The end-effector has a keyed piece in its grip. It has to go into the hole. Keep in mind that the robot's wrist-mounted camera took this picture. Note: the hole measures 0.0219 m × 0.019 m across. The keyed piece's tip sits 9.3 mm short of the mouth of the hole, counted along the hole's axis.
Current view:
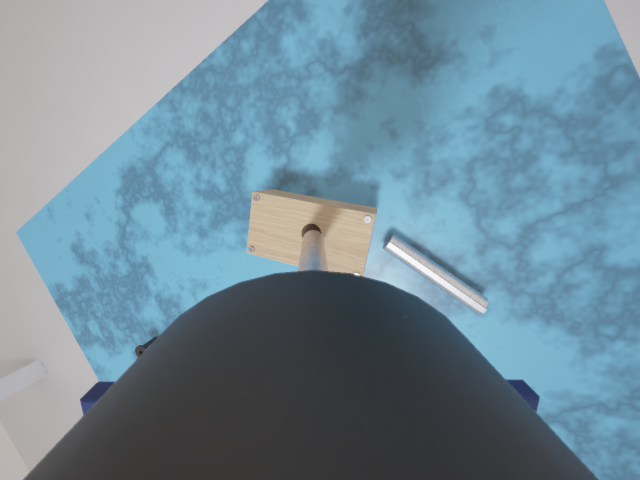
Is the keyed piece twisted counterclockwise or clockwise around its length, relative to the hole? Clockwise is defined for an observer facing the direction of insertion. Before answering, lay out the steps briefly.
Across its tip, its midline runs from [303, 240] to [322, 240]
Matched to the hole, that would run from [303, 238] to [322, 241]
So it's rolled about 8° counterclockwise
Final answer: Counterclockwise
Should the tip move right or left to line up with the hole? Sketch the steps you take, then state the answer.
Tip at [313, 240], hole at [311, 233]
Gap along the axis ≈ 9.3 mm
Pushed straight in, it lands at [316, 237]
Its miss has a component of 4.7 px right
Scale that way ≈ 1.07 px/mm
Offset = 4.7 / 1.07 = 4.4 mm
Final answer: Left
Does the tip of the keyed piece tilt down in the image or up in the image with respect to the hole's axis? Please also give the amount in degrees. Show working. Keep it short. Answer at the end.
Tip at [313, 240]
50 mm back along its center line: [313, 260]
If it were straight, that would be at [292, 257]
The difference has a component of 2.3 px down in the image
At about 1.45 px/mm, that's 2.3 / 1.45 = 1.6 mm
Its back end leans asin(1.6 / 50) = 2° that way, so its tip points up in the image
Final answer: Up, 2°
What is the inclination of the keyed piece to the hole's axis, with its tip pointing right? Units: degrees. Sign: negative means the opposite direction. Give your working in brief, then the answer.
Tip at [313, 240]
50 mm back along its center line: [313, 260]
If it were straight, that would be at [292, 257]
The difference has a component of 20.1 px right
At about 1.44 px/mm, that's 20.1 / 1.44 = 14.0 mm
Its back end leans asin(14.0 / 50) = 16° that way, so its tip points left
Final answer: -16
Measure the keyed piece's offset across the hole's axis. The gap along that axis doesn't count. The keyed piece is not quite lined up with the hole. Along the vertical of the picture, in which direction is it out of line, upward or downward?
Downward
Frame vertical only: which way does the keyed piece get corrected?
Toward the top
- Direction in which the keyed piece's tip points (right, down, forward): [-0.01, -0.21, 0.98]
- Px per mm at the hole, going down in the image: 1.1
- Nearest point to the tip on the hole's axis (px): [308, 236]
